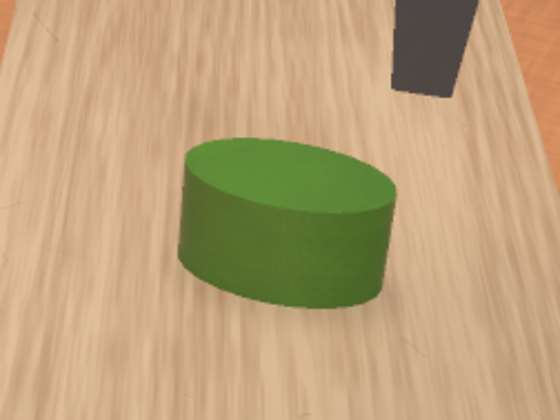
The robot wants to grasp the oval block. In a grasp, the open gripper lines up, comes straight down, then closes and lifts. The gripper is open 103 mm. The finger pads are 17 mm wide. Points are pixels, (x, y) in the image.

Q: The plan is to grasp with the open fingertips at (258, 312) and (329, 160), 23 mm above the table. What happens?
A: It's held firmly, and lifts cleanly.
